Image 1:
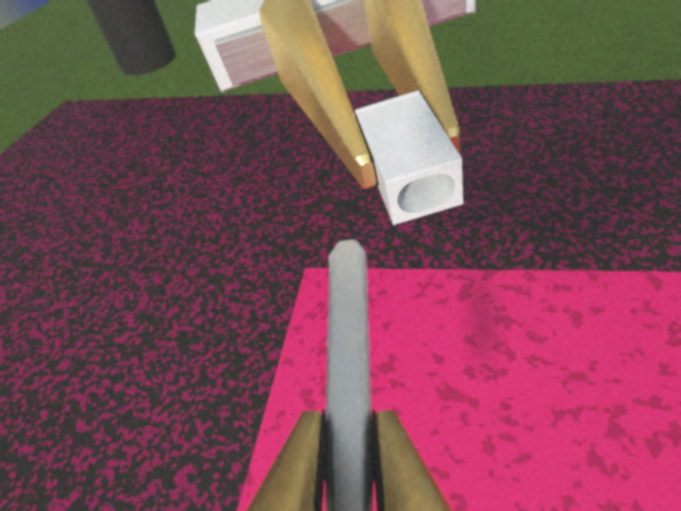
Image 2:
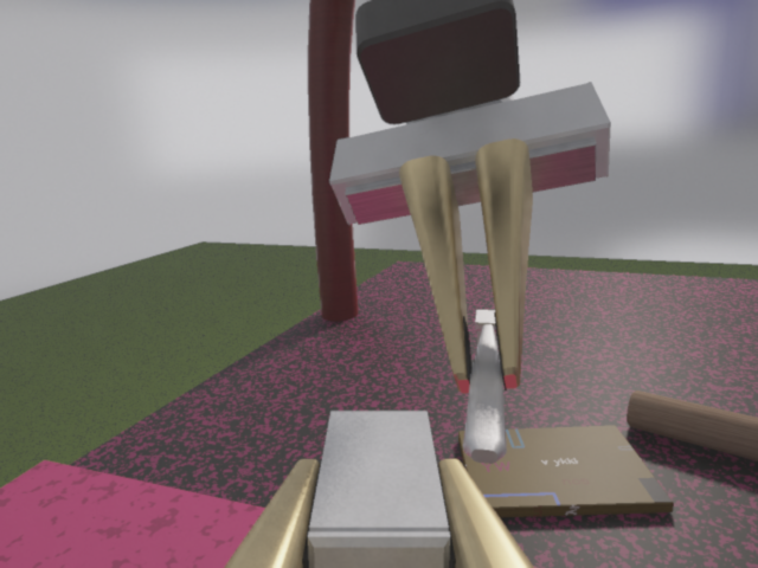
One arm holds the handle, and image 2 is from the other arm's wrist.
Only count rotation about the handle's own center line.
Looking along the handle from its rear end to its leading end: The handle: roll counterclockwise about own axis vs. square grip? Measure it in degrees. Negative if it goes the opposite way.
11
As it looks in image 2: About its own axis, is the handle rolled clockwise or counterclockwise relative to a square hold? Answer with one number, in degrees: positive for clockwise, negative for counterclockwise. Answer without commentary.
11
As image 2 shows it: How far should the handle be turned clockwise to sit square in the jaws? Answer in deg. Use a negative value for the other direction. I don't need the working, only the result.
-11
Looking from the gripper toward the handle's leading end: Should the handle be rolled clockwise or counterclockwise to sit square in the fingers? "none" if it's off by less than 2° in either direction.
Clockwise
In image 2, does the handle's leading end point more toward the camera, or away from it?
Toward
